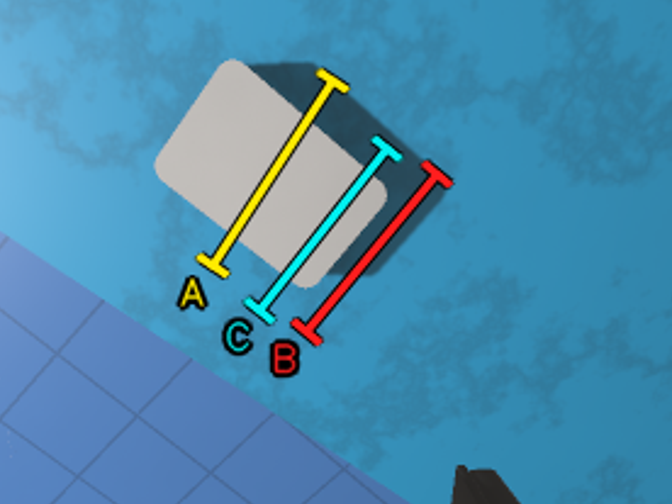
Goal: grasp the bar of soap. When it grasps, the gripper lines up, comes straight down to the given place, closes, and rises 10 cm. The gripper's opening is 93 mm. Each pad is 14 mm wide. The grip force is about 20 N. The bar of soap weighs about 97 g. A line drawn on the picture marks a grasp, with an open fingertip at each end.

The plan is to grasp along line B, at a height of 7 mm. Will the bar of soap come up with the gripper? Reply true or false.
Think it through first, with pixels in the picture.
Open fingertips: [306, 331] and [437, 174]
Way in: clear.
Between the pads: nothing. They close 8 mm to the side of it.
Answer: false
